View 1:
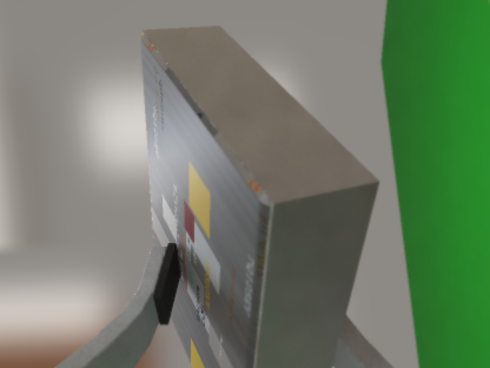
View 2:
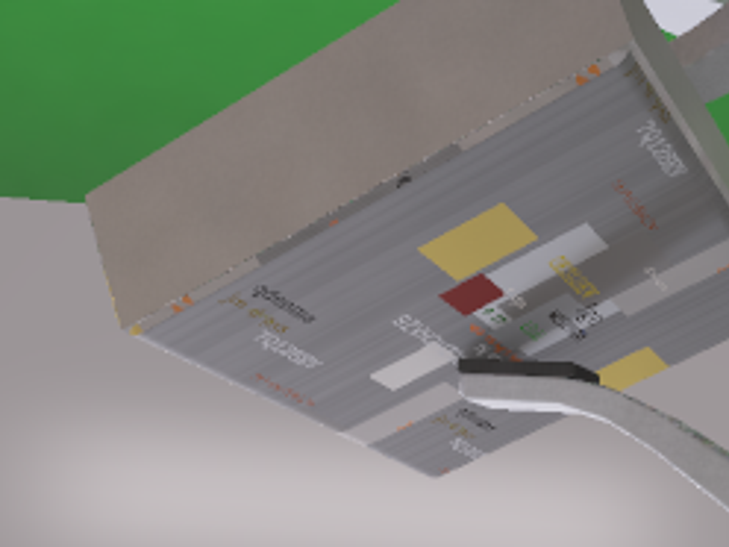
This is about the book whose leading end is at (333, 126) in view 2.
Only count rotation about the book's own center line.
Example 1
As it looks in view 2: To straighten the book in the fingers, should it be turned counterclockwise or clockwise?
Clockwise
